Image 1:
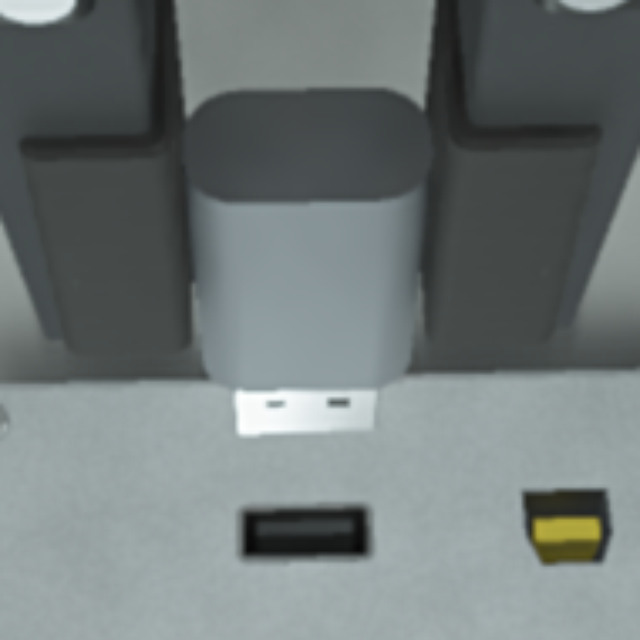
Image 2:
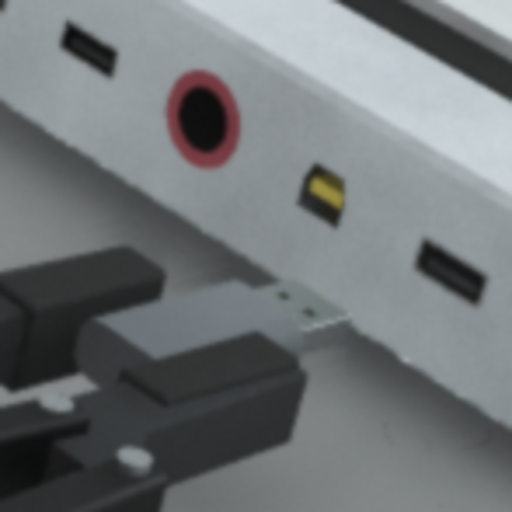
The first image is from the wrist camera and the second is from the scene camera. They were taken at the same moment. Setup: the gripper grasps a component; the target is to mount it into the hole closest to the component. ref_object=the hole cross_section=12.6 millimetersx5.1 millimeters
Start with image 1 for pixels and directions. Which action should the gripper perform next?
It's lined up and straight, so guide it straight in.
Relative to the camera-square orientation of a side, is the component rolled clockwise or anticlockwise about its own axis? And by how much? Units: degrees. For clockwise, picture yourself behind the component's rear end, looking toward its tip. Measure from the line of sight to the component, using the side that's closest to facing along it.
anticlockwise, 2°
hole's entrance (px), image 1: (305, 532)
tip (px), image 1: (305, 408)
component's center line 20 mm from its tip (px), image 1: (306, 294)
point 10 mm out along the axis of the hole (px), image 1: (305, 492)
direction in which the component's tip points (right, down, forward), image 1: [0.01, 0.52, 0.85]
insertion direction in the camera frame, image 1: [0.00, 0.52, 0.85]
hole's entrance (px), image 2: (450, 272)
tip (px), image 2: (320, 310)
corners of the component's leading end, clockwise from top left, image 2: (294, 277), (353, 315), (346, 342), (286, 304)
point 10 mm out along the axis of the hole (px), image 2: (404, 285)
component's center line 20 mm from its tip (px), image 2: (222, 337)
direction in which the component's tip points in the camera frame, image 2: [0.82, -0.24, 0.52]
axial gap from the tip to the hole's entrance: 28.0 mm
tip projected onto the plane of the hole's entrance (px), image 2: (450, 273)
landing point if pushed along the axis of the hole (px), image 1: (305, 531)
